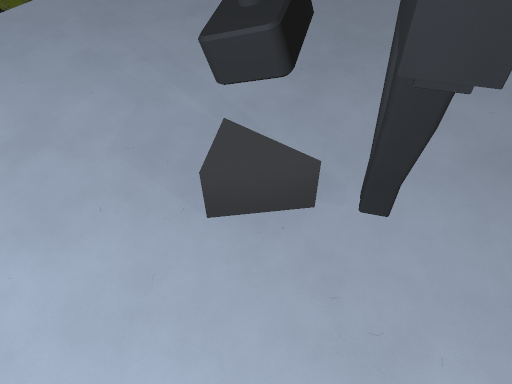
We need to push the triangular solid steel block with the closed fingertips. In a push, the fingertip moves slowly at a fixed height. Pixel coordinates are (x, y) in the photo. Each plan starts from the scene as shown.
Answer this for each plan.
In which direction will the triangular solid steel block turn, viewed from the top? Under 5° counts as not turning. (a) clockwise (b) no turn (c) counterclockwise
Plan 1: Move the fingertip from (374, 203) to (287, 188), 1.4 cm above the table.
b
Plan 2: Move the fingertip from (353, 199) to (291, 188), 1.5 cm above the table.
b
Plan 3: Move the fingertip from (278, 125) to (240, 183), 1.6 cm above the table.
c
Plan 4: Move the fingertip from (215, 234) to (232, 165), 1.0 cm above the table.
a
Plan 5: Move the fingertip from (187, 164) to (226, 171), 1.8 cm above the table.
b
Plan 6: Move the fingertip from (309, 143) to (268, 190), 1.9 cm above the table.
a
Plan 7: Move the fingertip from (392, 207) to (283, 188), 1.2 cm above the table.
b
